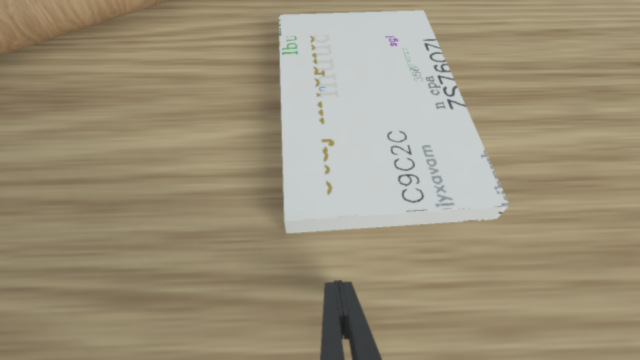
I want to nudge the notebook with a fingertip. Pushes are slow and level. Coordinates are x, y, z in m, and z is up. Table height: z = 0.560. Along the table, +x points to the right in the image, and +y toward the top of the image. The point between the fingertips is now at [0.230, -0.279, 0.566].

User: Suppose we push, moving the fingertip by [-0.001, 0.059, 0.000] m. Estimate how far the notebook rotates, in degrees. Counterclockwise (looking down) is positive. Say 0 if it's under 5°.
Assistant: -7

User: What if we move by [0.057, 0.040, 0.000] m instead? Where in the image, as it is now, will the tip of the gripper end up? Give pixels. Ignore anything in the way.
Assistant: [467, 197]

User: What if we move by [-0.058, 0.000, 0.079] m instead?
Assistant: [26, 153]
